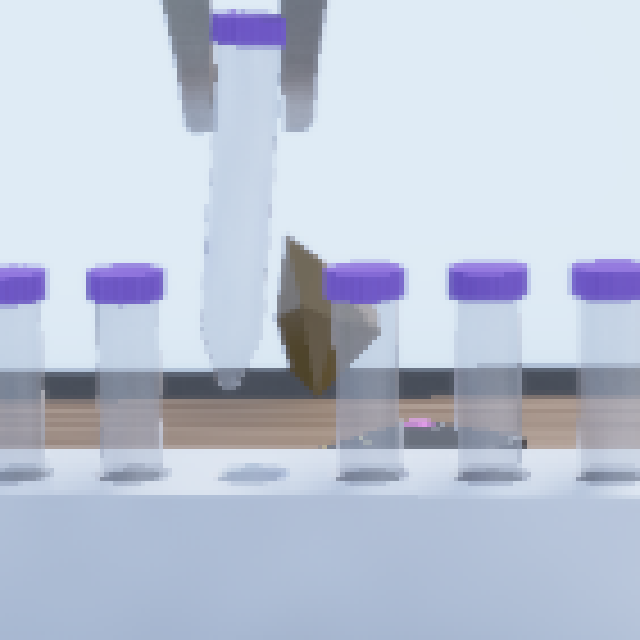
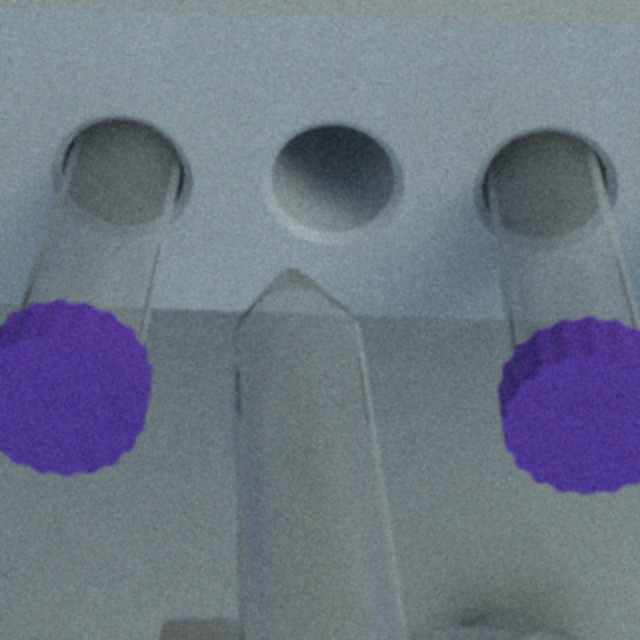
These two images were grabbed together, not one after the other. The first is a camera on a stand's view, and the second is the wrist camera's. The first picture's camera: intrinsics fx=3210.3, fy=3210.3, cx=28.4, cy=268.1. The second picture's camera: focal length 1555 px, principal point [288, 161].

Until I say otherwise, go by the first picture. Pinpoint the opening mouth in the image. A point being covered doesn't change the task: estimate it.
[250, 473]
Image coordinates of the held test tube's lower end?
[227, 388]
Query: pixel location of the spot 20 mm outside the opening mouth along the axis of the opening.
[247, 366]
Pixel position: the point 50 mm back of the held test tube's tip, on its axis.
[245, 115]
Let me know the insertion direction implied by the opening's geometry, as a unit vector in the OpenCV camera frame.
[0.04, 0.98, 0.18]
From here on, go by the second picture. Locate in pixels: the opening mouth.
[332, 184]
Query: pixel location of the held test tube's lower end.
[290, 279]
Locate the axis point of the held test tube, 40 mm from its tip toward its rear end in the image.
[318, 586]
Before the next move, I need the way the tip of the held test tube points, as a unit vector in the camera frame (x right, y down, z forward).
[-0.05, -0.48, 0.88]
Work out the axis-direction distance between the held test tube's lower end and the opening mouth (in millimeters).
16 mm
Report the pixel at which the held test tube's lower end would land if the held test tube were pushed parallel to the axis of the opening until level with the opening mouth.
[297, 192]
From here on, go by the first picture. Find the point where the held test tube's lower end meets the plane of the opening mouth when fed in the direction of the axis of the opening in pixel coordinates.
[230, 474]
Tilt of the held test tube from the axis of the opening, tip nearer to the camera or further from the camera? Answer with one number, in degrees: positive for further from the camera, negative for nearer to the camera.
+0.1
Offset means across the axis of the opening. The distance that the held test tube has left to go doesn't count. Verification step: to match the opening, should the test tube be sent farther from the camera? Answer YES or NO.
YES
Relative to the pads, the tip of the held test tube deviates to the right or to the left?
left
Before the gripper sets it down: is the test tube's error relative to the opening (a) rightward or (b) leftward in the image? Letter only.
b
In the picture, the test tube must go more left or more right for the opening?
More right
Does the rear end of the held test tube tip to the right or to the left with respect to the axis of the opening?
right
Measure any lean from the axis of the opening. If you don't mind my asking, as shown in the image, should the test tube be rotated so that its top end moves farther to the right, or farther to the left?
Its top end should move 5.3° farther to the left.
